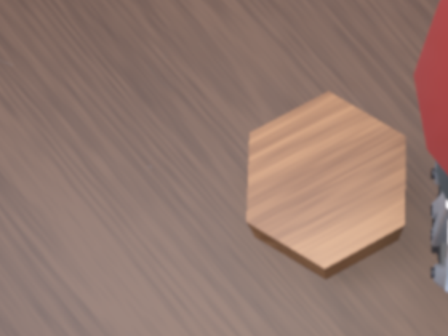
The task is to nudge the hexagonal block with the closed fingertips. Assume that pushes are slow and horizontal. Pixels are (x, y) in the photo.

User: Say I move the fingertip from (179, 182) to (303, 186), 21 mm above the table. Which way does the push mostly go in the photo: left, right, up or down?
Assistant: right

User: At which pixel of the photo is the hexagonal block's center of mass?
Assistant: (327, 188)

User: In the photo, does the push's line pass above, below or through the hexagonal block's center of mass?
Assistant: Through it

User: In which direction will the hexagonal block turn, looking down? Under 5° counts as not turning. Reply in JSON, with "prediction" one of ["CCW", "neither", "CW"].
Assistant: {"prediction": "neither"}
